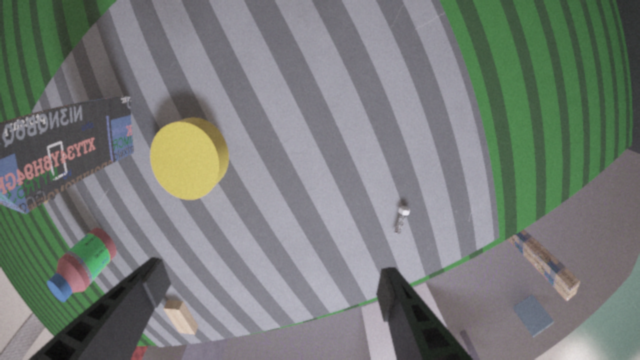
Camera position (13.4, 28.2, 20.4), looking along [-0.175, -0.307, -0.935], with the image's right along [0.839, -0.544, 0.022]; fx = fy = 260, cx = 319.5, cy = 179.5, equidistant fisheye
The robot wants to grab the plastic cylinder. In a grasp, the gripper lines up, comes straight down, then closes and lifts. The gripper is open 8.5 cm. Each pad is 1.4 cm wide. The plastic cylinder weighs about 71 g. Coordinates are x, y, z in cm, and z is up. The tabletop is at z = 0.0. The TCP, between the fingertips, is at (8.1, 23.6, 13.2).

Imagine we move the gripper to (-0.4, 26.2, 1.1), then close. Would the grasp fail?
Yes

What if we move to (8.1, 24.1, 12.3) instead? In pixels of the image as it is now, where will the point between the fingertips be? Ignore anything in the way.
(259, 257)

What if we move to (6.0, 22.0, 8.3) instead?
(268, 255)

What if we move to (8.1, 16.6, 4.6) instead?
(340, 260)

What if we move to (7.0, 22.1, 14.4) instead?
(264, 334)

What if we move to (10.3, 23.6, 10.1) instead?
(313, 215)

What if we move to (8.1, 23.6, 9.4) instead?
(277, 229)

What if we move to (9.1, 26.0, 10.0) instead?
(260, 185)

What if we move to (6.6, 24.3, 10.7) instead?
(239, 247)
